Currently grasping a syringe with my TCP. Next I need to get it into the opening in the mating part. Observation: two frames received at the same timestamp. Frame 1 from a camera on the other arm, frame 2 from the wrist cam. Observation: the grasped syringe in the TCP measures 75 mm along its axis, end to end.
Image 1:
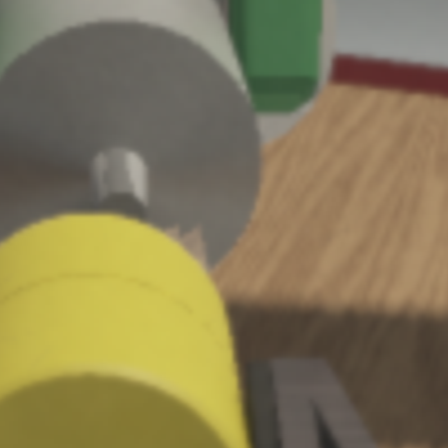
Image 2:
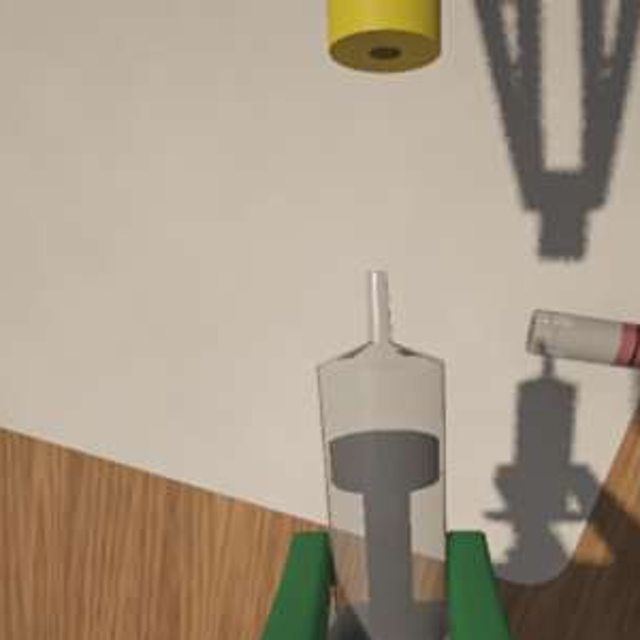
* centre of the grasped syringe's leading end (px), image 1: (121, 215)
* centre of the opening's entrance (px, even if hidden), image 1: (89, 349)
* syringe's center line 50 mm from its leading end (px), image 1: (105, 50)
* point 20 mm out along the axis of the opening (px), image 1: (89, 243)
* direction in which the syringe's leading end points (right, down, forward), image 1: [0.01, 0.33, -0.94]
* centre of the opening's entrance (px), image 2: (385, 53)
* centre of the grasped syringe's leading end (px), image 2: (376, 272)
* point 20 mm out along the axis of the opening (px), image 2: (389, 226)
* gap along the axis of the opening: 25.9 mm
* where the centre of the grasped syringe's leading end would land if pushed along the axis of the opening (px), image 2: (369, 53)
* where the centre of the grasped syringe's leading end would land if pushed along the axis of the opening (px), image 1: (127, 347)
